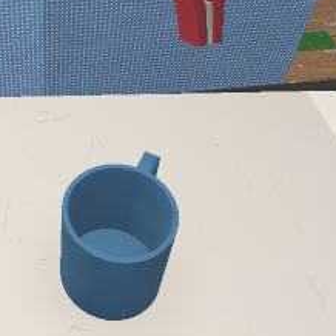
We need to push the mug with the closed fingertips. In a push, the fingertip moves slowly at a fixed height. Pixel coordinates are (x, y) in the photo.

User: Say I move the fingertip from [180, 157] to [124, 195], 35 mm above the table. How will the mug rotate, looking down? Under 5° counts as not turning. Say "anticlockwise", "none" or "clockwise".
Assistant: anticlockwise
